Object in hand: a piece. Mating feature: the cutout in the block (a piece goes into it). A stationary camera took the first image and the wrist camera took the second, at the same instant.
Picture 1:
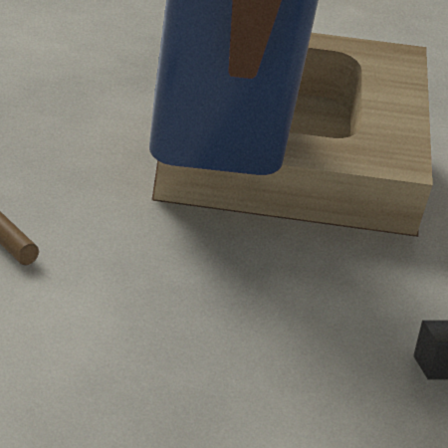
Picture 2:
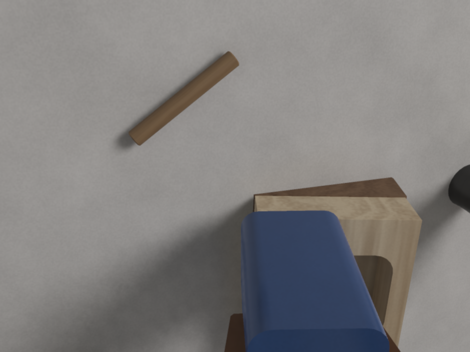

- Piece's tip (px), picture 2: (289, 253)
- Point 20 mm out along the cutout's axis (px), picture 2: (352, 335)
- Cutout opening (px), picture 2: (339, 297)
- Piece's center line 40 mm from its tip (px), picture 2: (305, 332)
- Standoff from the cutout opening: 0.4 mm
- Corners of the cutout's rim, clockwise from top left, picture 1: (229, 37), (362, 54), (361, 141), (220, 123)
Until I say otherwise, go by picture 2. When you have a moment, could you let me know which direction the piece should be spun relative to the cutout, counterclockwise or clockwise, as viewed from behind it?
Clockwise
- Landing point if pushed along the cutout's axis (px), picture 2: (289, 253)
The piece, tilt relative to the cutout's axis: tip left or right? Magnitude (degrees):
Right, 1°
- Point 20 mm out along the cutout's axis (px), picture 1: (306, 26)
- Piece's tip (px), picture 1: (217, 125)
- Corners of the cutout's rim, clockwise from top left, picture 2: (293, 254), (395, 255), (381, 337), (286, 337)
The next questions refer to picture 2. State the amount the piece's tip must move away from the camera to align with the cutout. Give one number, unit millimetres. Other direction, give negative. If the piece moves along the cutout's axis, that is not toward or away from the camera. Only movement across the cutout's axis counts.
23.6
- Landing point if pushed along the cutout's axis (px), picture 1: (217, 126)
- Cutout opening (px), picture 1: (293, 87)
